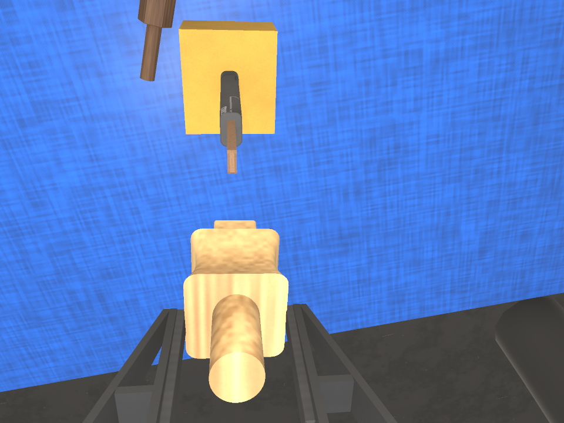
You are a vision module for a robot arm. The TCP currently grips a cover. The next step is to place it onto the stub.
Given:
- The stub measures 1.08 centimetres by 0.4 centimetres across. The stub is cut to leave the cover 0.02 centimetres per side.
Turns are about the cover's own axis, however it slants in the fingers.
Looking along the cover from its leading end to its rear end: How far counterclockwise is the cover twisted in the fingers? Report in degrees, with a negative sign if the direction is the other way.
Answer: 2

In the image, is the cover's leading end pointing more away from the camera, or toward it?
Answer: away
